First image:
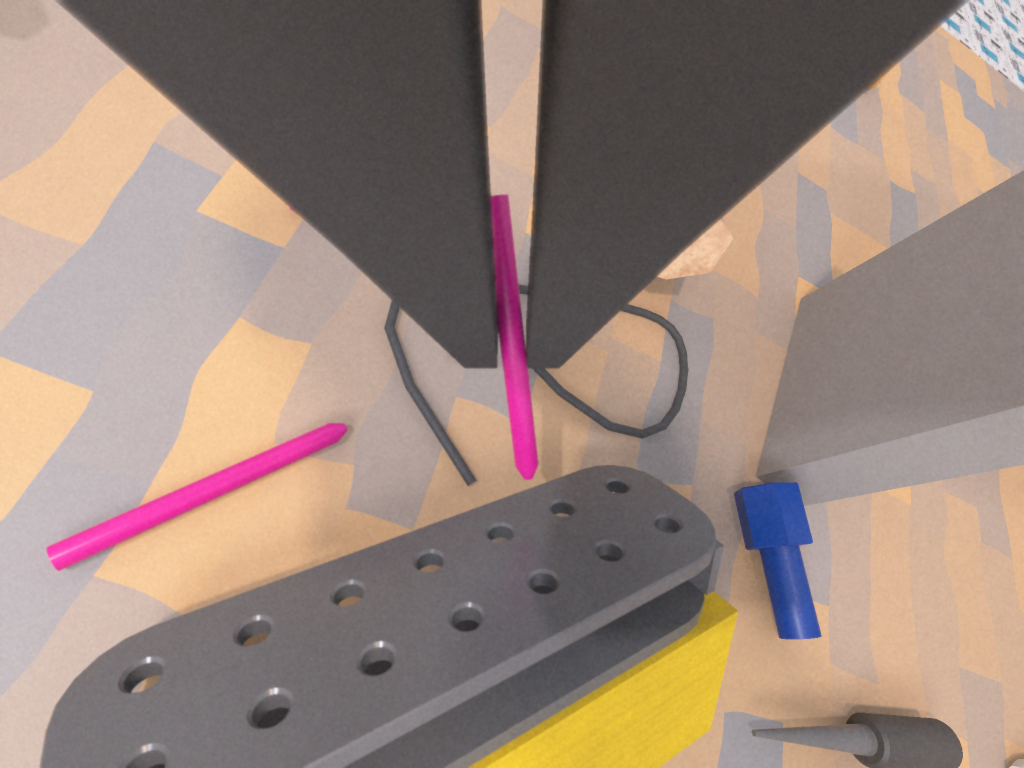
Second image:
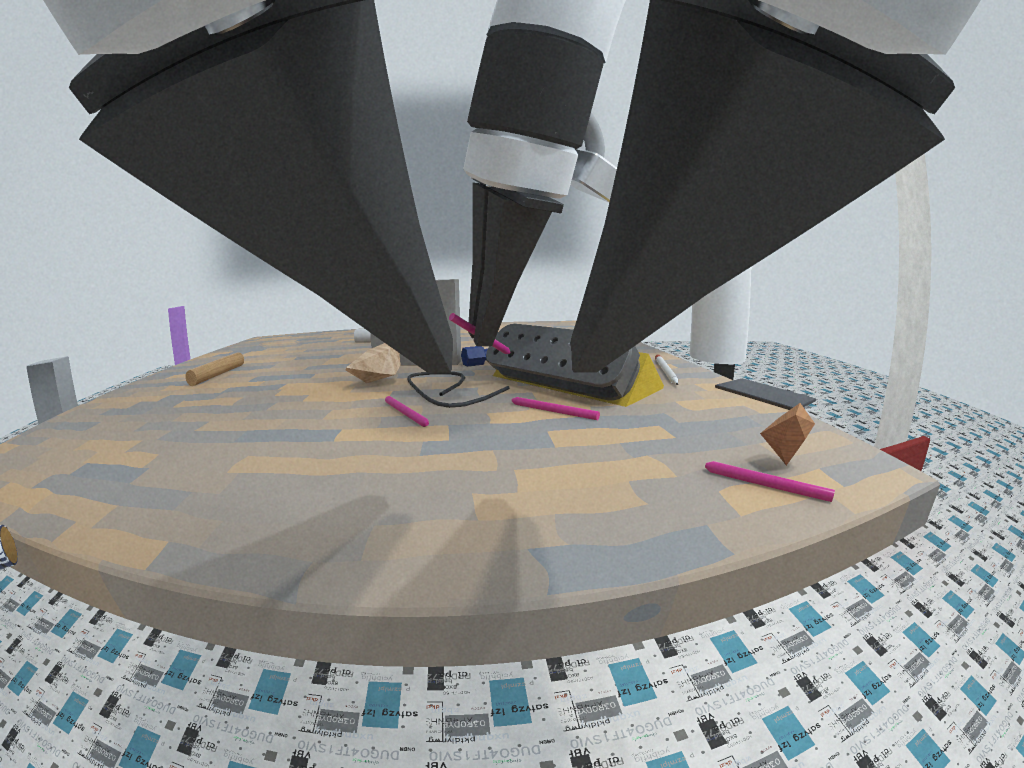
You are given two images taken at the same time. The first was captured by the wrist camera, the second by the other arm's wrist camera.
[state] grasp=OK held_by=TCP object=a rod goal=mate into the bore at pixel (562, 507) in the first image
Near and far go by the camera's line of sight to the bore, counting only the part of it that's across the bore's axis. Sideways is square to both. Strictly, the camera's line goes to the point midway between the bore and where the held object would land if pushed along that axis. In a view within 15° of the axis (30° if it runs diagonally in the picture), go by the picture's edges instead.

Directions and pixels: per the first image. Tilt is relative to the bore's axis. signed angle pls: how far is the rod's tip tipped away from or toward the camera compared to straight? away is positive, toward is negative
-9°
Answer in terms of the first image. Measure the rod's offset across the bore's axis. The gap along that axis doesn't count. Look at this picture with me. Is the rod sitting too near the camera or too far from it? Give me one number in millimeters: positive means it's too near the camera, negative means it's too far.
+1.5 mm
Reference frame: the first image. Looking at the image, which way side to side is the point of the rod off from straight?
Right
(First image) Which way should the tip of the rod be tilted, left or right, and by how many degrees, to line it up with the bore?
Left, 7 degrees
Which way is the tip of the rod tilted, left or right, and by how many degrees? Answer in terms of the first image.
Right, 7 degrees
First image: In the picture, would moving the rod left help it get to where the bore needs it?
No
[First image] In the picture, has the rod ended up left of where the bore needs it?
Yes
